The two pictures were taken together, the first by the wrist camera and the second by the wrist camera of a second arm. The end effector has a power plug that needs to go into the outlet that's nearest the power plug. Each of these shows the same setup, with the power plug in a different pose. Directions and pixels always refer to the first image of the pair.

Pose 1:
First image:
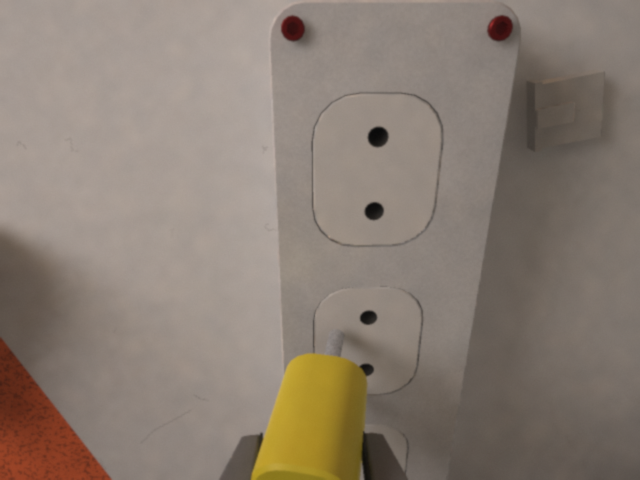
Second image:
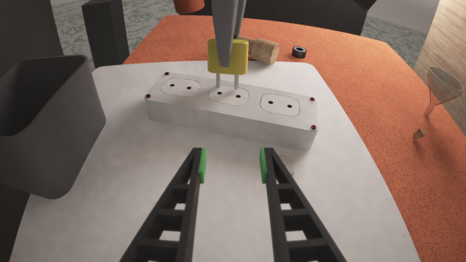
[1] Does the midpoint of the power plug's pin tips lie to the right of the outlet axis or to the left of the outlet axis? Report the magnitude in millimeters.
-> left, 9.4 mm
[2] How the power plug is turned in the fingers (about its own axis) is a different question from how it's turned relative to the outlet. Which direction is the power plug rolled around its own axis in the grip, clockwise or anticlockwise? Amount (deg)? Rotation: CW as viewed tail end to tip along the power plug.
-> 0°
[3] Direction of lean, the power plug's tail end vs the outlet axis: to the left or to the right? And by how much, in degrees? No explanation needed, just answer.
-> left, 12°
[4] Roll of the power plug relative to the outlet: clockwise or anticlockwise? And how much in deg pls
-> 0°
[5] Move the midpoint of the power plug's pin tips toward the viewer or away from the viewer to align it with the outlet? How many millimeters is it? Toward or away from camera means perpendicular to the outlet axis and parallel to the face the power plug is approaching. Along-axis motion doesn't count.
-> toward, 2.7 mm
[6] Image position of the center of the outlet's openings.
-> (367,344)

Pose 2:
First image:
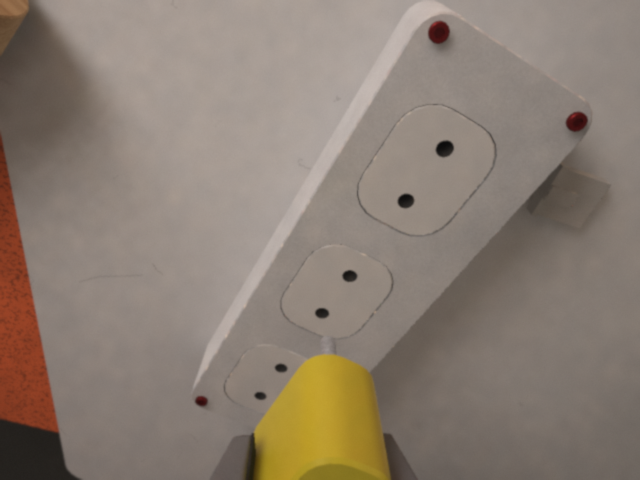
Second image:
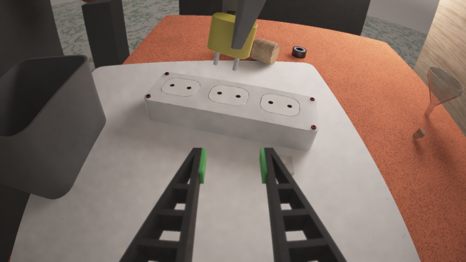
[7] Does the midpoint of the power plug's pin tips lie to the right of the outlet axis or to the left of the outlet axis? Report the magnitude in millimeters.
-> left, 6.4 mm
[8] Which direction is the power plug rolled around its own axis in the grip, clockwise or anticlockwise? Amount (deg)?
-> clockwise, 31°
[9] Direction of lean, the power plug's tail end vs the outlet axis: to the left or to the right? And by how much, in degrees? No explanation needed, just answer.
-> right, 4°
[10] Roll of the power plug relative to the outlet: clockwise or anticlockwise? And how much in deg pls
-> clockwise, 2°
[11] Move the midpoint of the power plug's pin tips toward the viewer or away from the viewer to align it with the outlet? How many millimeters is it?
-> toward, 3.8 mm
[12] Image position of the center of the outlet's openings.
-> (335,295)

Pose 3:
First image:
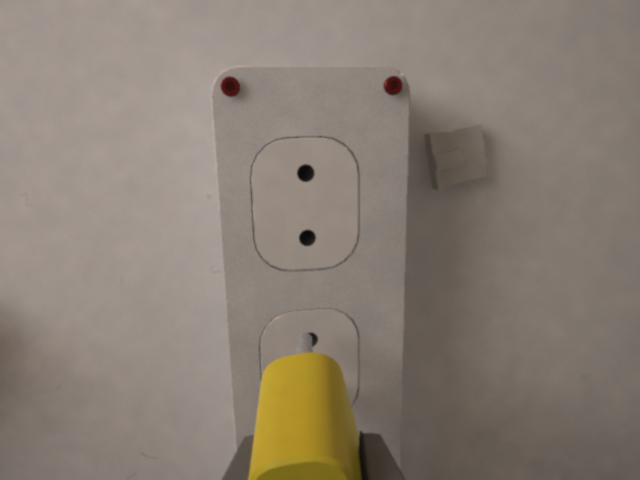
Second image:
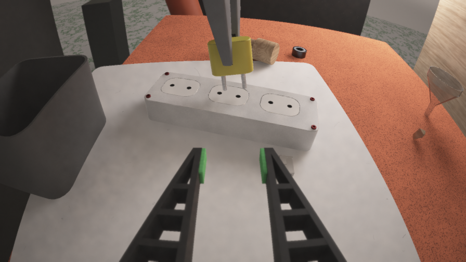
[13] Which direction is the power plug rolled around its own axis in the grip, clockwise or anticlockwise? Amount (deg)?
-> anticlockwise, 13°
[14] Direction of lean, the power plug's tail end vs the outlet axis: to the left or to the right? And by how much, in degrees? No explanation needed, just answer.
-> left, 10°
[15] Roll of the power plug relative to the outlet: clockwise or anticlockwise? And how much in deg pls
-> anticlockwise, 13°
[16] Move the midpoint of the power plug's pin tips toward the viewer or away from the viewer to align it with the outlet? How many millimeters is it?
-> away, 5.6 mm
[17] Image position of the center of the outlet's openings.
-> (310,367)

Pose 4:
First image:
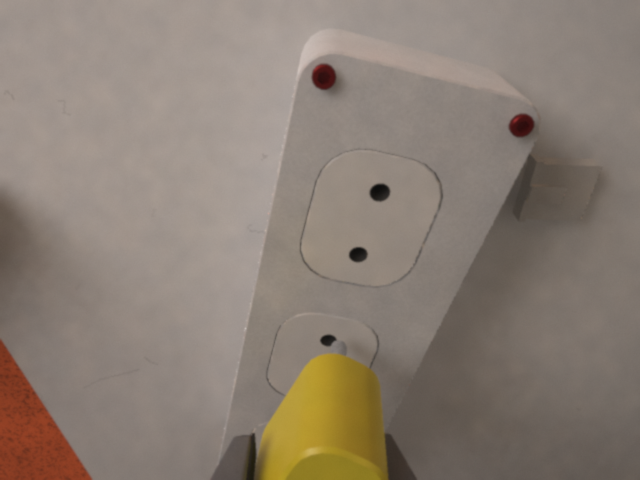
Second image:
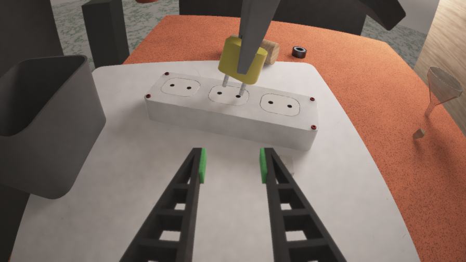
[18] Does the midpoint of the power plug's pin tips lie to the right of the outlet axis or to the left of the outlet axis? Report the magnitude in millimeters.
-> right, 0.7 mm
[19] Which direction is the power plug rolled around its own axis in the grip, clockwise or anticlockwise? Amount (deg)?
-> clockwise, 28°
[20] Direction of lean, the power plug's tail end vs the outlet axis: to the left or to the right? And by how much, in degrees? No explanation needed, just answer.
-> left, 3°
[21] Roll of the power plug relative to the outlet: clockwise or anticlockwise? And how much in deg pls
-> clockwise, 14°
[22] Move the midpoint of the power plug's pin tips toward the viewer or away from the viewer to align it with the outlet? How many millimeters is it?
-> away, 3.1 mm
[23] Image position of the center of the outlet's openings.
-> (321,361)

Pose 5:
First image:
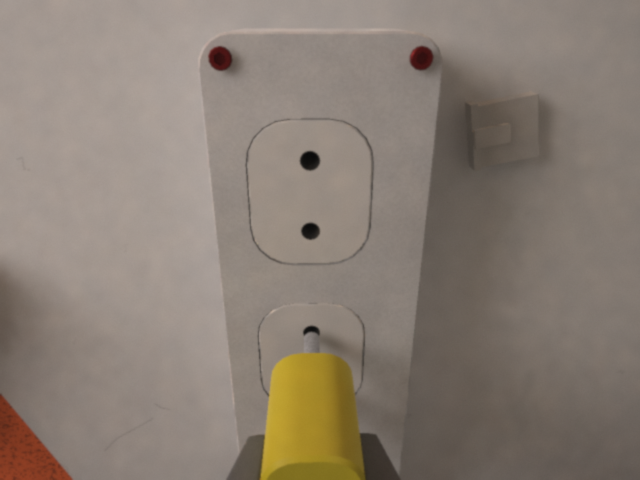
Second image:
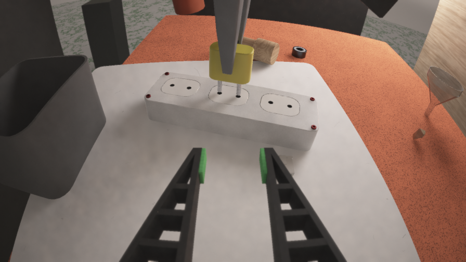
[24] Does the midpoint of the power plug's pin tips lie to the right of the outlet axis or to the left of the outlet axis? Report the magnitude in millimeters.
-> 0.0 mm
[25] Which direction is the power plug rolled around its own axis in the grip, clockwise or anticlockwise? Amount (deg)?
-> 0°
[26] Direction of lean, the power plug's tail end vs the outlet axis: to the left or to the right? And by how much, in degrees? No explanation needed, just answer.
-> 0°
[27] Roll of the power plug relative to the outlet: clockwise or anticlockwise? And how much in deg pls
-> 0°
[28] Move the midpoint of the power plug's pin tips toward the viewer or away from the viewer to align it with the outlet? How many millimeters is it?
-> 0.0 mm
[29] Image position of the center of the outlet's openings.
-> (311,358)
